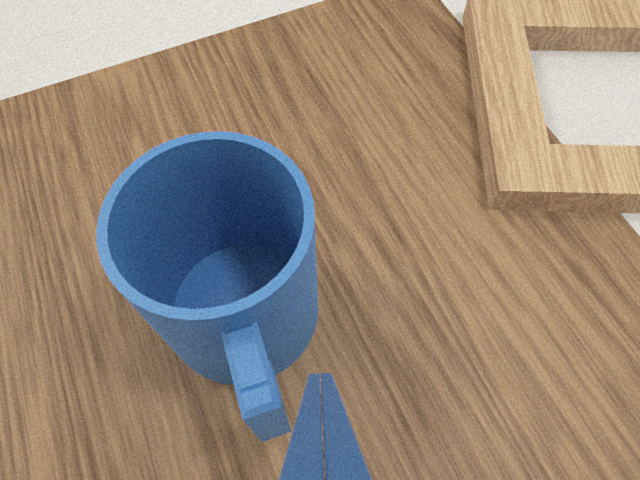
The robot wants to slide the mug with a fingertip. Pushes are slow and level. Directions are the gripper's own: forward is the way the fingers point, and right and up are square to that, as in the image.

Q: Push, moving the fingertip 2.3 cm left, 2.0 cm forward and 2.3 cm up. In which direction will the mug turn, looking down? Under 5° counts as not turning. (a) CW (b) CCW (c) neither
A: c
